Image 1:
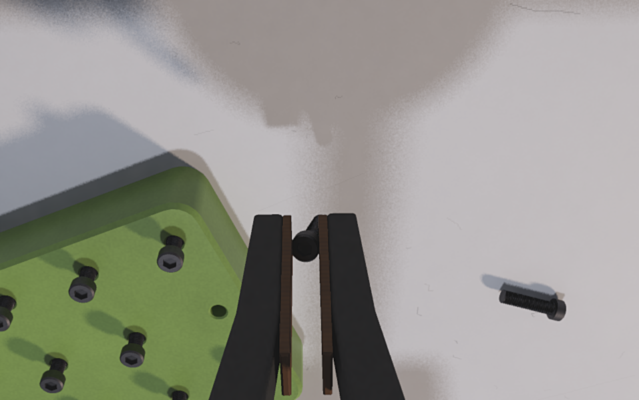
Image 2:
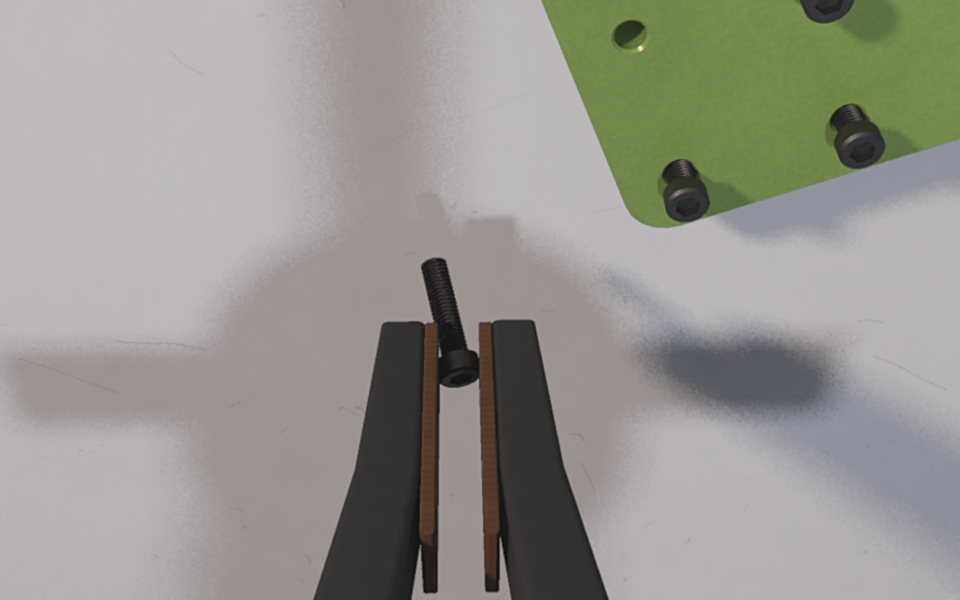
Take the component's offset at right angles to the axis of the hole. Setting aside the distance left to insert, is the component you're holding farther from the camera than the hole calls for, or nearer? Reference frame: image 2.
Farther

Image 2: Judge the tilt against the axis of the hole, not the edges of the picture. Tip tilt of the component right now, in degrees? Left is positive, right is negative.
+9.9°

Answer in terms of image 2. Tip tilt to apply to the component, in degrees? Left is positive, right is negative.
-9.9°

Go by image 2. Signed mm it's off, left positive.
29.6 mm

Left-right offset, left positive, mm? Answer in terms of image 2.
29.6 mm

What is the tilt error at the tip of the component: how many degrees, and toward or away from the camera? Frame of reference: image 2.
19.0° toward the camera

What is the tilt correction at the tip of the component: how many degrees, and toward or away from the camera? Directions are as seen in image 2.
19.0° away from the camera
